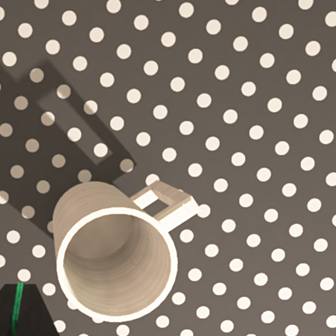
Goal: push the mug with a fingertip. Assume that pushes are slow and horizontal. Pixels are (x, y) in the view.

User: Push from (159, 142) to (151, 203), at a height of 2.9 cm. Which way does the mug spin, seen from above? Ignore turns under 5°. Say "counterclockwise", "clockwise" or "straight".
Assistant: clockwise
